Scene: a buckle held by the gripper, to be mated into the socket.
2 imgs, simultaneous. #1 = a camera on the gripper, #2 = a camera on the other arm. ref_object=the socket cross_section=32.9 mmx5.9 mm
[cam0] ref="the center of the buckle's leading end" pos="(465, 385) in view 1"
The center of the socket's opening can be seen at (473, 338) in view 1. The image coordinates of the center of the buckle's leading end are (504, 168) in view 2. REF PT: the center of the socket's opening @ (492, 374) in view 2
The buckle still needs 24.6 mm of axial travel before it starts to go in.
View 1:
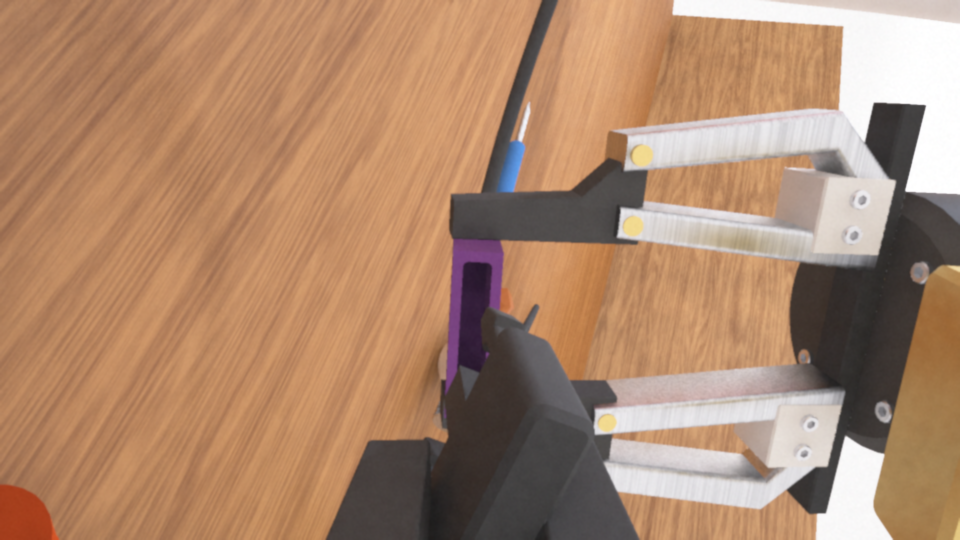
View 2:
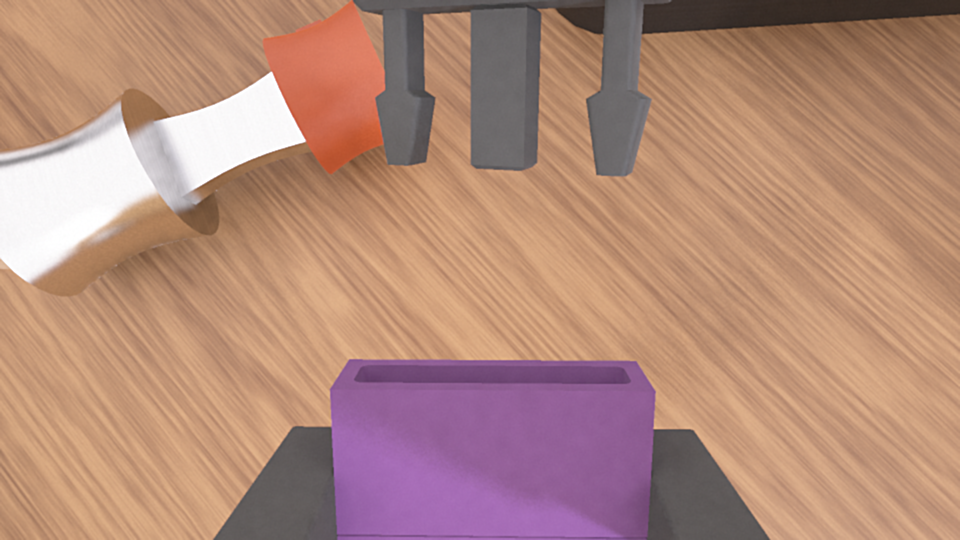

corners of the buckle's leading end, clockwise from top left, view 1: (487, 305), (515, 316), (444, 460), (417, 451)
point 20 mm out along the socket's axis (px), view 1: (475, 381)
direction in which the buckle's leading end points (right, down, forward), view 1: [-0.10, -0.27, 0.96]
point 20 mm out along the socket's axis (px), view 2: (492, 209)
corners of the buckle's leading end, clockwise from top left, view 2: (385, 164), (405, 160), (633, 171), (625, 176)
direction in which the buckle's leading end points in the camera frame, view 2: [0.00, 0.96, 0.27]
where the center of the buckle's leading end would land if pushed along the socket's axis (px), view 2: (503, 368)
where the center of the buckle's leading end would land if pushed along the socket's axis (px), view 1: (464, 331)
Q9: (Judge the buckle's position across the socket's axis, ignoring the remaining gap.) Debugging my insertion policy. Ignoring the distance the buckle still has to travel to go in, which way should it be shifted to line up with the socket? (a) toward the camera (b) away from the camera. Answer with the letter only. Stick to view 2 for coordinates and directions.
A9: a
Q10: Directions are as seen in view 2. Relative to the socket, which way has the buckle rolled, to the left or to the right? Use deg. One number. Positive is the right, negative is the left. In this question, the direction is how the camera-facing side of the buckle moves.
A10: -21
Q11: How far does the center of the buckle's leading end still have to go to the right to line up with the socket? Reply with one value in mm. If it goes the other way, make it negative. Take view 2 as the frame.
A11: -1.4
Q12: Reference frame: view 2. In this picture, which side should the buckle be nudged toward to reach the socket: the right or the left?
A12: It should be nudged toward the left.
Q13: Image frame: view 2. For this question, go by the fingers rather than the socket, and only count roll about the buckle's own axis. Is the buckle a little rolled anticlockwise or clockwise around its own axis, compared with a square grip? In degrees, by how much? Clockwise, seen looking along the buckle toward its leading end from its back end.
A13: clockwise, 26°
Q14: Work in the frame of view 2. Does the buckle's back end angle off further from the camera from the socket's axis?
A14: no
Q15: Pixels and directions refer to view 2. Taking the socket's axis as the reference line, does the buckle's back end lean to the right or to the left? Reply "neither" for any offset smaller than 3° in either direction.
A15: neither
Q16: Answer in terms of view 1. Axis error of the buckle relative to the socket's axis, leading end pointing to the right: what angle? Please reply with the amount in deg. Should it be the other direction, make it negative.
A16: -4
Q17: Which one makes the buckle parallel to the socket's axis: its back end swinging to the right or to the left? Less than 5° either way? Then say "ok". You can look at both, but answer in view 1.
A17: ok
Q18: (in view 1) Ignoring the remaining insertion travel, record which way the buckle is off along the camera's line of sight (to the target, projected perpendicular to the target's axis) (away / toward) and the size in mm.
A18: Toward, 1.6 mm
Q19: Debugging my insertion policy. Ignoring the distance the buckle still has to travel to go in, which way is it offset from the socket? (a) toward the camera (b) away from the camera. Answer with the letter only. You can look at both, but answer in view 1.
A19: a
